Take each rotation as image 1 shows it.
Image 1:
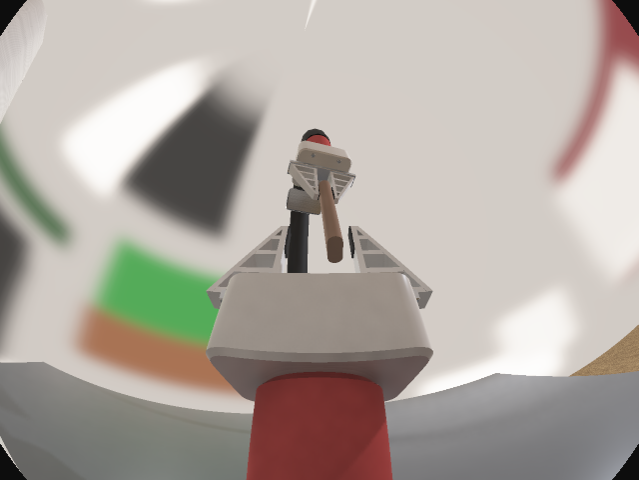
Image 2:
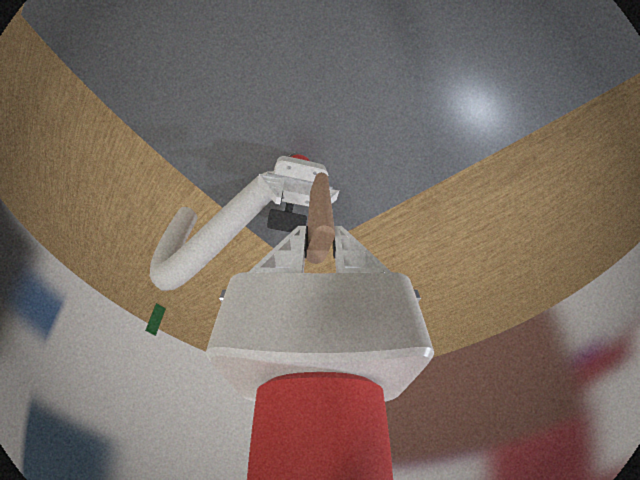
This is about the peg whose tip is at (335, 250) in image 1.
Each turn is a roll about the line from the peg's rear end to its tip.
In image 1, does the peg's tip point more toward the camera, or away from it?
toward
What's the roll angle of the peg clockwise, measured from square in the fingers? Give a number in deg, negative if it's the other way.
-18
